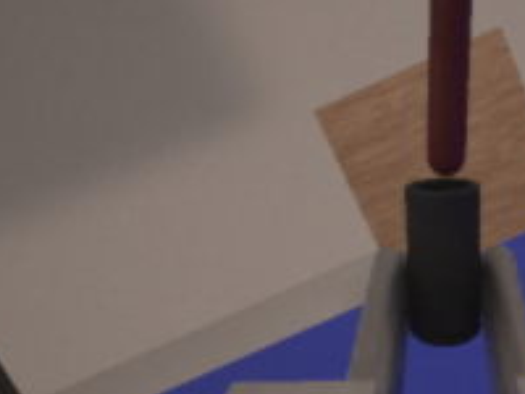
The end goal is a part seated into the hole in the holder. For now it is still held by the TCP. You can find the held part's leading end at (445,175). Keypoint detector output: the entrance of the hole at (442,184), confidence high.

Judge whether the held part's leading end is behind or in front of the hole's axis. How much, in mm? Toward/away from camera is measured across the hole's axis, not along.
Can't tell exactly from this view: probably between 3.0 mm in front and 7.0 mm behind. I'd look again from closer, or from another side.
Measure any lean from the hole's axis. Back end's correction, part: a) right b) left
b
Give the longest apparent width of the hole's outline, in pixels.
53
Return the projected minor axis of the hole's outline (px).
11
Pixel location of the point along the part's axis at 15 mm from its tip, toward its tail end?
(448,94)
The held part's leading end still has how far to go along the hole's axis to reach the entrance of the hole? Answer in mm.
0.9 mm
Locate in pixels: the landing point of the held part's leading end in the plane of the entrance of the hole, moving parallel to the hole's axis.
(445,180)
